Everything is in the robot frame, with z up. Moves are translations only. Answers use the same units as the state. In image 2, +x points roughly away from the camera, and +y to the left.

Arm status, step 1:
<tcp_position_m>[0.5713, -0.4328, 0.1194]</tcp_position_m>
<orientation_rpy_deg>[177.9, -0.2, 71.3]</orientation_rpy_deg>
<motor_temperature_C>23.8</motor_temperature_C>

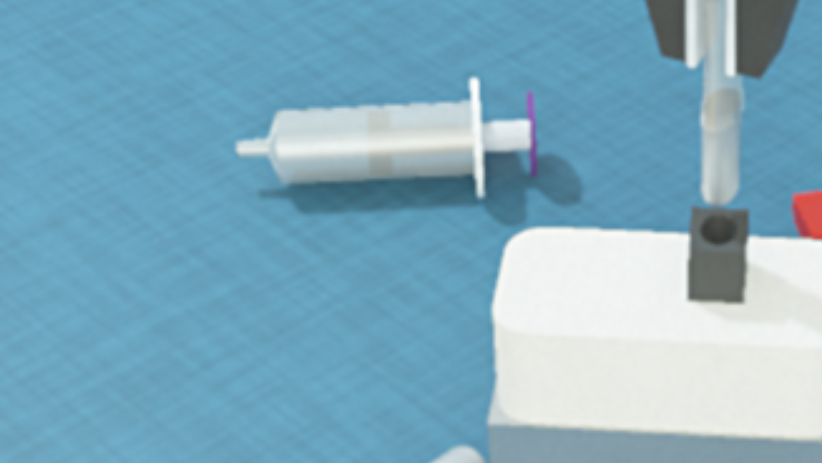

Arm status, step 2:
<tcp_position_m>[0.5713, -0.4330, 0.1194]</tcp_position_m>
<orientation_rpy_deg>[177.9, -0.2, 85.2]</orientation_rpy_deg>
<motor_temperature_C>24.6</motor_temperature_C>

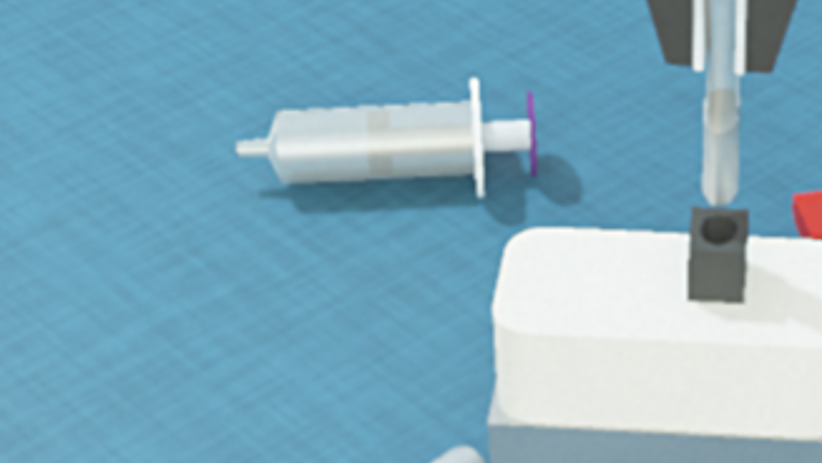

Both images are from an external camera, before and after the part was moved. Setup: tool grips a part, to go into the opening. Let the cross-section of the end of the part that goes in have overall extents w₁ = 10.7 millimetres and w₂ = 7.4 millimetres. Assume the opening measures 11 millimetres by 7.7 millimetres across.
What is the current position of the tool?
[0.5713, -0.4330, 0.1194]
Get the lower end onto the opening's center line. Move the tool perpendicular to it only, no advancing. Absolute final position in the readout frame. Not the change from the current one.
[0.5666, -0.4330, 0.1194]
